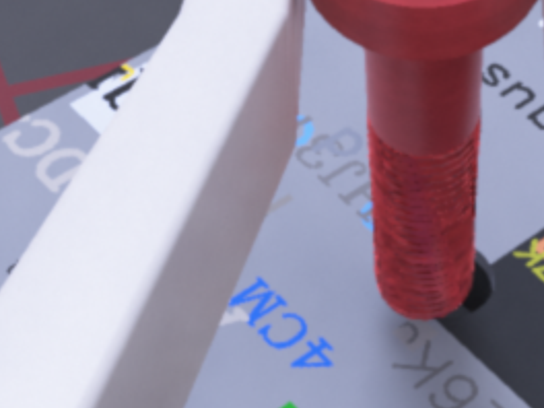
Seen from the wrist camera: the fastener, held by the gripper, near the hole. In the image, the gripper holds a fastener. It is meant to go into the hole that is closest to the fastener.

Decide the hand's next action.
Swing the fastener's upper end 4 degrees to the right and 16 degrees away from the viewer, pivoting on its bottom. Shift the fastener 1.6 mm to the right and 3.2 mm away from the viewer. Then guide it straight in.
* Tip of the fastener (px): x=423, y=275
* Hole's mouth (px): x=444, y=276
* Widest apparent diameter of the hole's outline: 101 px
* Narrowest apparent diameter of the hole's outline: 78 px
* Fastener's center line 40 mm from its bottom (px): x=423, y=22
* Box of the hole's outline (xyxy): [394, 237, 494, 317]
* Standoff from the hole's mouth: 3.6 mm
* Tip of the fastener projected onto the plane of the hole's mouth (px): x=419, y=304
